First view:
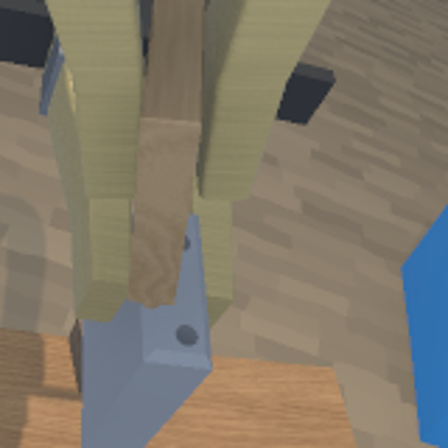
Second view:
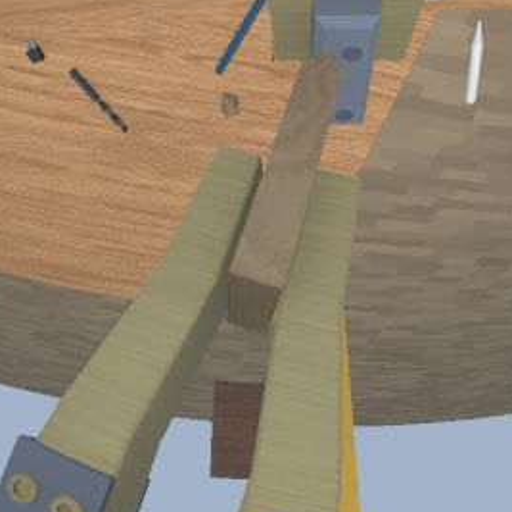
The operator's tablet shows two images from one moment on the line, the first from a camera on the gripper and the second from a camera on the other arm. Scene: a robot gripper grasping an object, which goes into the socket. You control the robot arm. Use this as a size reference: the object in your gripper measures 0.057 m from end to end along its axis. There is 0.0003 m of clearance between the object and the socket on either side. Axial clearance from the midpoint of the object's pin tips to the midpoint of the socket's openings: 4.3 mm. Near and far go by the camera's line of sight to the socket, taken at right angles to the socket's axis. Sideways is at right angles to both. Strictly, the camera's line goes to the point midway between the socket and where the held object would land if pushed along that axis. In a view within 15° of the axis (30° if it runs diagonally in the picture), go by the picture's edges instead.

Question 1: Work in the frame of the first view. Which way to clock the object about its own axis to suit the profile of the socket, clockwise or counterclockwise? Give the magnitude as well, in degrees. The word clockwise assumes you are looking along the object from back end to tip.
Counterclockwise, 7 degrees
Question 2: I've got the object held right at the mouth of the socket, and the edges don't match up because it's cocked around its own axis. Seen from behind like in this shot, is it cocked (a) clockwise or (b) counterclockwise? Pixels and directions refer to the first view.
a
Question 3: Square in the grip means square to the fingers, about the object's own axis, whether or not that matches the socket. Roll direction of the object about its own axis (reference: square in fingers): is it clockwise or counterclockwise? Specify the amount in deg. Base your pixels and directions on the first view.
Clockwise, 7 degrees
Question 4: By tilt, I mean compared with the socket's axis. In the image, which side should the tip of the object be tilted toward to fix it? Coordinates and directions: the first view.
Left
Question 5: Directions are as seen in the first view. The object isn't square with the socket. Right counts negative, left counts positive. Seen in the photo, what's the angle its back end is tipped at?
13°
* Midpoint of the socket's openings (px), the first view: (183,286)
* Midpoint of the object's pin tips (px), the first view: (155,253)
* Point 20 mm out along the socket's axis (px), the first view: (218,233)
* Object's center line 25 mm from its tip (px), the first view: (163,176)
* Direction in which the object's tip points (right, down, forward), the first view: [0.01, 0.65, 0.76]
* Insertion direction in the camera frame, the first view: [-0.25, 0.62, 0.75]
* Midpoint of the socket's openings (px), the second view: (347,87)
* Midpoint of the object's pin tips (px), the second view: (318,88)
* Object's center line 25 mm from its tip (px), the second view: (293,172)
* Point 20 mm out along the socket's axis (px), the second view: (353,151)
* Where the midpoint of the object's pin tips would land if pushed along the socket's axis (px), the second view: (318,75)
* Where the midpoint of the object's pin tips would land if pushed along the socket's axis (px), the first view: (148,264)
